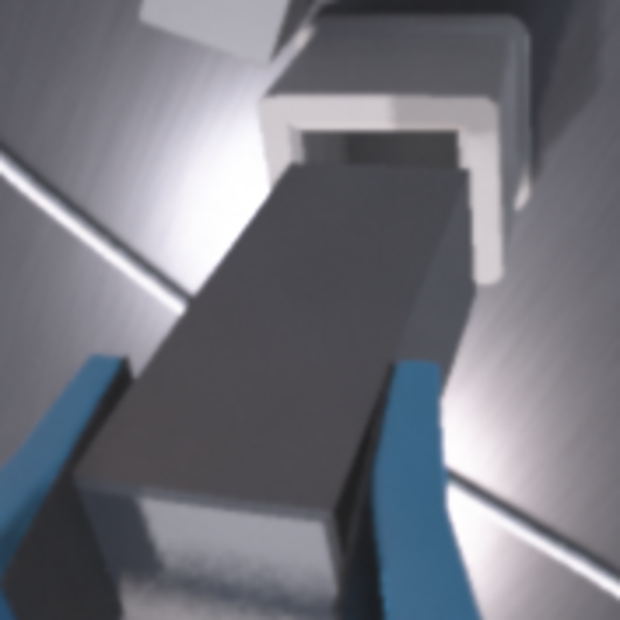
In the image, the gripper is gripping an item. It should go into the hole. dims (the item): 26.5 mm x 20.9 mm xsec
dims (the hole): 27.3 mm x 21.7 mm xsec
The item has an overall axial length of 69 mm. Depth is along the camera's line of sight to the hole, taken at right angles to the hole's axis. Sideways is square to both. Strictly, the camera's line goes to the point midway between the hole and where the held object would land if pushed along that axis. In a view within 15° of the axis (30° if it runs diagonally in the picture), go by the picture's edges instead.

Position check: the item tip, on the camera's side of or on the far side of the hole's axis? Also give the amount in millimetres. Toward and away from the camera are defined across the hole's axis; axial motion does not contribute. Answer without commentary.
Camera's side, 8 mm
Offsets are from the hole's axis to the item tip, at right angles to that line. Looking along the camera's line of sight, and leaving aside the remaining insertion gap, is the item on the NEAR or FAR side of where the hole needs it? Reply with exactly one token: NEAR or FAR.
NEAR
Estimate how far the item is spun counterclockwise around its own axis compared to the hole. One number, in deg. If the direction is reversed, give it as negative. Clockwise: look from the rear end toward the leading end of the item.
0
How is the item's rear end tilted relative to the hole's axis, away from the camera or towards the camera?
Away
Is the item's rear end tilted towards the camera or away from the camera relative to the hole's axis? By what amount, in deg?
Away, 2°
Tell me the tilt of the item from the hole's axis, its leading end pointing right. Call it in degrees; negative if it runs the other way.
3
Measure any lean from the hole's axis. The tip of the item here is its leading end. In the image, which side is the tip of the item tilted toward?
Right
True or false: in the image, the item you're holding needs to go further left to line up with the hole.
True
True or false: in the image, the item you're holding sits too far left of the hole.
False
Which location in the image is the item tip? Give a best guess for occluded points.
(385, 227)
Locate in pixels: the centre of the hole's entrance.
(381, 192)
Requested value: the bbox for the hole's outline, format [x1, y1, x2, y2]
[297, 133, 463, 249]
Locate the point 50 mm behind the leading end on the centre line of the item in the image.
(274, 451)
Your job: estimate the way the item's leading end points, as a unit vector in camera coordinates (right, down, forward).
[0.11, -0.50, 0.86]
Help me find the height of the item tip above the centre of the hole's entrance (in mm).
25 mm
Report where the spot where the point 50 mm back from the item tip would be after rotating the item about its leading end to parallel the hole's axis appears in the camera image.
(299, 447)
